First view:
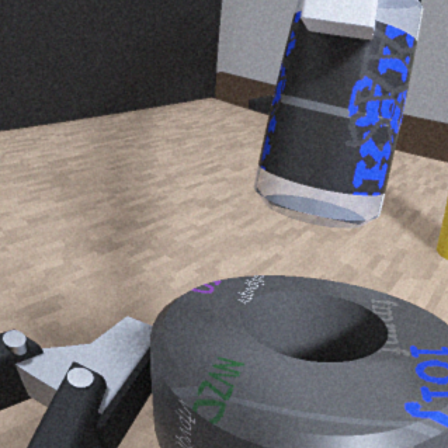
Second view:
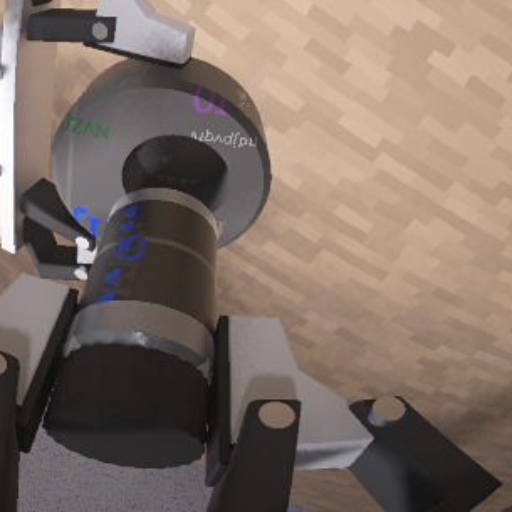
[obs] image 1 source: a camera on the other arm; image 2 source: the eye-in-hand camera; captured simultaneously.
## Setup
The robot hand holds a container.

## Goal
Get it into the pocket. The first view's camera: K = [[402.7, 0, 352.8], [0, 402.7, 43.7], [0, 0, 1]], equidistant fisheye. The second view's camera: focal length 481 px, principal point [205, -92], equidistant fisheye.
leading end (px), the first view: [314, 210]
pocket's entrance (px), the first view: [314, 322]
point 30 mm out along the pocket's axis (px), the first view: [337, 175]
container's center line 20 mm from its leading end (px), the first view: [339, 101]
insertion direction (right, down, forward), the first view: [-0.15, 0.97, -0.18]
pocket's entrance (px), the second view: [175, 181]
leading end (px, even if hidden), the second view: [163, 223]
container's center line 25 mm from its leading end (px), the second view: [148, 308]
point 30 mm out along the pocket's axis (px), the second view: [163, 253]
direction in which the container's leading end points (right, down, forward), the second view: [0.04, -0.05, 1.00]
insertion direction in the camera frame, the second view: [0.03, 0.01, 1.00]
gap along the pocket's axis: 23.1 mm
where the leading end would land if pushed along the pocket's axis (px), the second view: [173, 171]
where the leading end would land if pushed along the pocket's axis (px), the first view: [298, 321]
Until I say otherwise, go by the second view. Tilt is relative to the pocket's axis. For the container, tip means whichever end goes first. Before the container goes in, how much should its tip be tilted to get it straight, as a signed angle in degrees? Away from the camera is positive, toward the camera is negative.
+4°
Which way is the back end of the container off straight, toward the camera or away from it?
Away from the camera, by 4°.
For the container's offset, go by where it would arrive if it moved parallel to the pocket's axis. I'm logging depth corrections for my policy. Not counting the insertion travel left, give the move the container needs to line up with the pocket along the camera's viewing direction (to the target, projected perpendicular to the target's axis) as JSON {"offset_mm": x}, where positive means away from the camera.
{"offset_mm": 3.1}
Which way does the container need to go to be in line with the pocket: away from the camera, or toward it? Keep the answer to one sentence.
It needs to go away from the camera.
